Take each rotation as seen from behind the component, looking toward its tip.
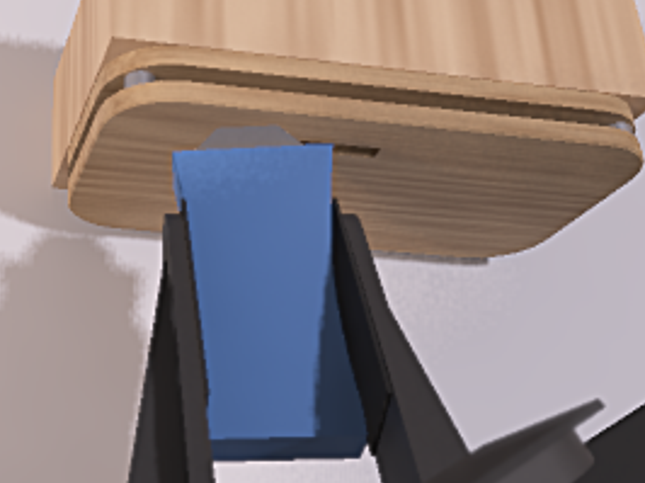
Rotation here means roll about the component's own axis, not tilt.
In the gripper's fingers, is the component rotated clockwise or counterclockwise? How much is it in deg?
6° counterclockwise
